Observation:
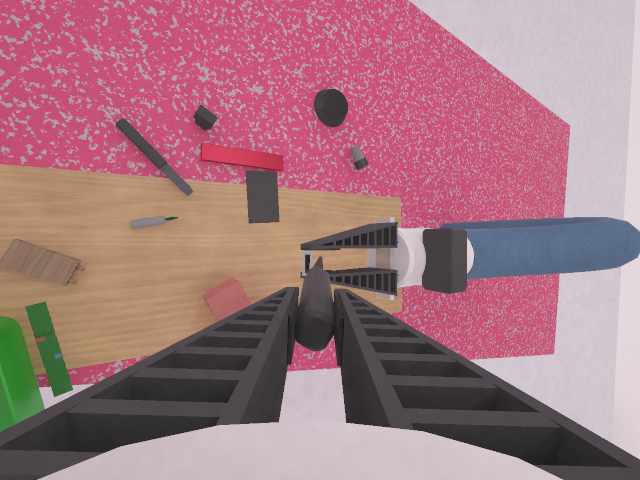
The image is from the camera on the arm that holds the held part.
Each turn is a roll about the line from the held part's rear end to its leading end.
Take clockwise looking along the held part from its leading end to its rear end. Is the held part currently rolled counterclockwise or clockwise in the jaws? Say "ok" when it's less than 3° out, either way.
Counterclockwise
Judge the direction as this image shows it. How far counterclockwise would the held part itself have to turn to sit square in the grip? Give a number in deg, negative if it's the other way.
28
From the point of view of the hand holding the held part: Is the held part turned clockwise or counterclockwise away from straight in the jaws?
Clockwise
